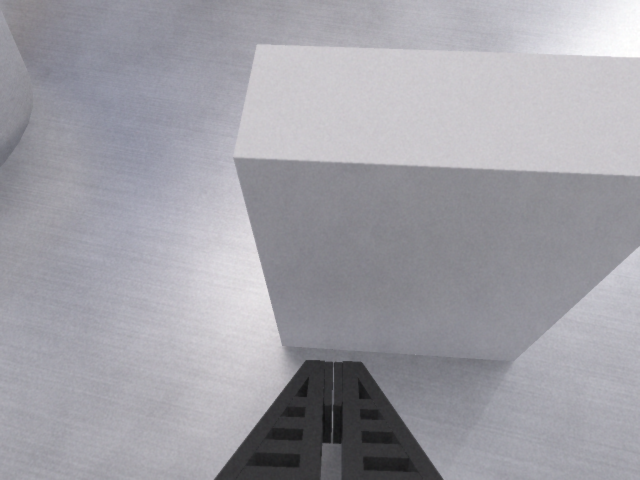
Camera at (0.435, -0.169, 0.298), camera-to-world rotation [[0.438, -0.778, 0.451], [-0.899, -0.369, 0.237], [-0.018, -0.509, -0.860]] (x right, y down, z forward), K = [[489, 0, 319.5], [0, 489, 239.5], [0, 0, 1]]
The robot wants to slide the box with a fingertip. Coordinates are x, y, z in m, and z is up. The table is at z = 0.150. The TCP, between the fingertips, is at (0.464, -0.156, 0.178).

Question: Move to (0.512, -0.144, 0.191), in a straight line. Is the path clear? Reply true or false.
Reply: false

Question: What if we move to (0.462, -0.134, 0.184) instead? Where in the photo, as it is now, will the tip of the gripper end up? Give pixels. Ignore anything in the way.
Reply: (246, 339)
